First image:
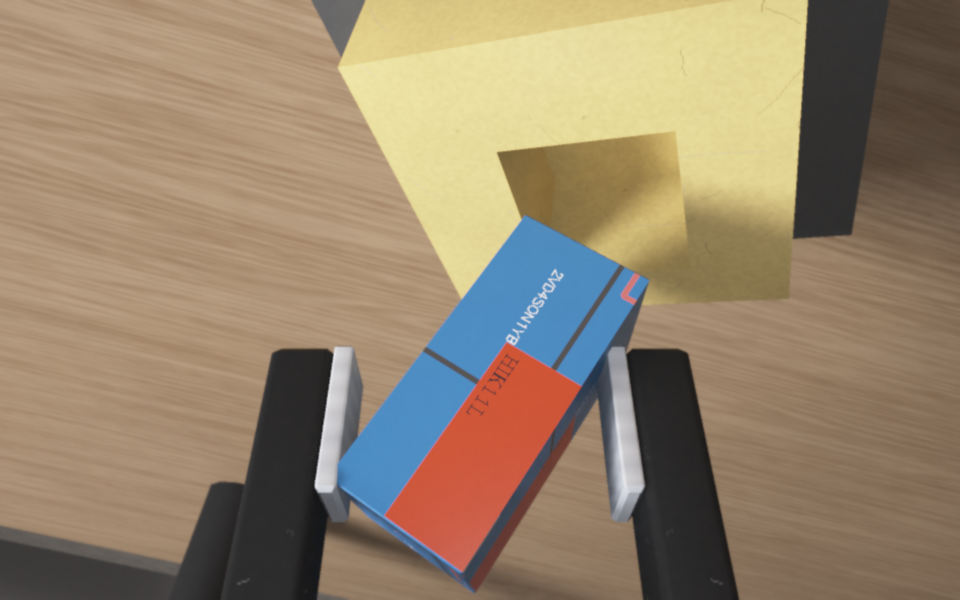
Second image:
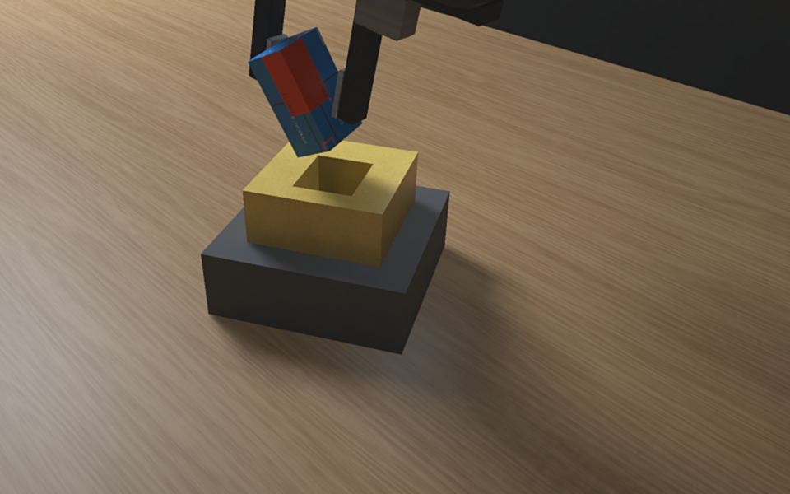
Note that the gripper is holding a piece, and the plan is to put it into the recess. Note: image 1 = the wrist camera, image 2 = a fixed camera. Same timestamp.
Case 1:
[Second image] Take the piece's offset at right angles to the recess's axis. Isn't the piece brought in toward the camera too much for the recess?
No
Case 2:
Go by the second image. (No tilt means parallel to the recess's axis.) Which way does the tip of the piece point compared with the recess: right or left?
Right
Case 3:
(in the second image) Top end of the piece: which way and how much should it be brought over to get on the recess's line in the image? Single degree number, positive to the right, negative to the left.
25°
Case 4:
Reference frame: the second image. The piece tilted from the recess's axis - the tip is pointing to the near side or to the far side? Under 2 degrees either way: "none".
Near side
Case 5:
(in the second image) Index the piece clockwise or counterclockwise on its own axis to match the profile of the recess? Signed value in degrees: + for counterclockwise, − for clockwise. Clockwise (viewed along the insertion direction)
17
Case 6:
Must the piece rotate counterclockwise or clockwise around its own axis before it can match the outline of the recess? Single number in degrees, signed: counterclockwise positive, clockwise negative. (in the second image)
17
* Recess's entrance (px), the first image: (600, 214)
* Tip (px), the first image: (580, 288)
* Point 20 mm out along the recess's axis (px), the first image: (590, 334)
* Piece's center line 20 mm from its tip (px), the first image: (495, 412)
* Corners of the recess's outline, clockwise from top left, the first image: (496, 151), (675, 130), (690, 269), (543, 277)
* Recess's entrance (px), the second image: (334, 174)
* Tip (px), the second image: (330, 140)
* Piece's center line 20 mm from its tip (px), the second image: (305, 91)
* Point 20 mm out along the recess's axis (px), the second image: (333, 125)
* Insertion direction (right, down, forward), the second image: [-0.04, 0.84, 0.54]
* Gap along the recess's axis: 13.3 mm
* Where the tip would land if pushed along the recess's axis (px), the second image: (330, 173)
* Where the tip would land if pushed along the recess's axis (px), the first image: (587, 212)
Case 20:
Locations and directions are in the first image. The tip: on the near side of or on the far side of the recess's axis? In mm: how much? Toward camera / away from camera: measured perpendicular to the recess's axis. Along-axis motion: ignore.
0.4 mm to the near side
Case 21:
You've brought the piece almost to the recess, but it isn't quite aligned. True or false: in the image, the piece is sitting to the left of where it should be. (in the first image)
True
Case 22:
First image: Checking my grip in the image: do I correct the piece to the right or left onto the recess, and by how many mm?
Right, 1.8 mm
